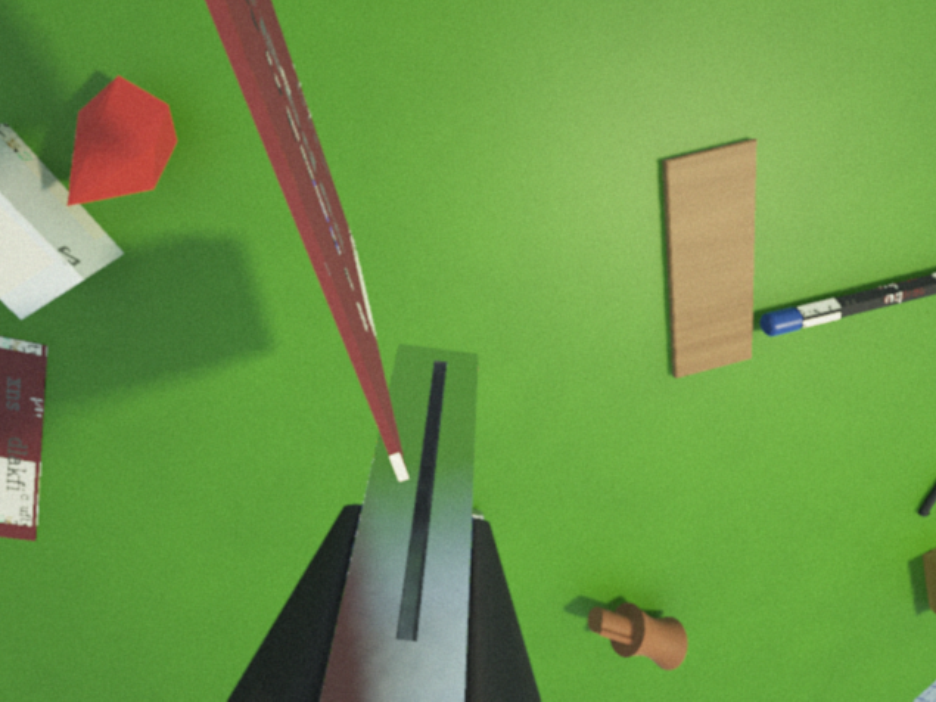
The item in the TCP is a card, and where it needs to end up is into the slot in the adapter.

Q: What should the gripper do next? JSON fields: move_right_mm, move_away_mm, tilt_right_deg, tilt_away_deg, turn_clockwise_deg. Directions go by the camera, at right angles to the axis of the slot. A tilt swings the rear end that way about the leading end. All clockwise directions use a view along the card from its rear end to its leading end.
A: {"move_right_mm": 10.0, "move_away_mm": 1.1, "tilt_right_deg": 18, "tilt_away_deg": -2, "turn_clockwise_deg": 17}
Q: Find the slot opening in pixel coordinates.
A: [427, 468]
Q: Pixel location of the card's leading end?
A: [370, 327]
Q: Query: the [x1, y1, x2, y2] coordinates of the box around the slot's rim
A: [395, 360, 447, 641]
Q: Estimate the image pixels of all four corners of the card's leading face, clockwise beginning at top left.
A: [350, 247], [355, 246], [406, 468], [397, 471]
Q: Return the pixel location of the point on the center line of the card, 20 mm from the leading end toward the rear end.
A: [318, 182]
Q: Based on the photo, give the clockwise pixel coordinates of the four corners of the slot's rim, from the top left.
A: [434, 360], [447, 361], [417, 641], [395, 639]
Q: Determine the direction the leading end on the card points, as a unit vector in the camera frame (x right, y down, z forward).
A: [0.18, 0.77, 0.61]
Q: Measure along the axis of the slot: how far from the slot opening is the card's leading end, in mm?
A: 30 mm
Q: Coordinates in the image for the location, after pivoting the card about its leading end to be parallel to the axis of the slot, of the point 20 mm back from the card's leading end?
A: [374, 182]
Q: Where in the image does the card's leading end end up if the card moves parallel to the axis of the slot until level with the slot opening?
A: [366, 470]
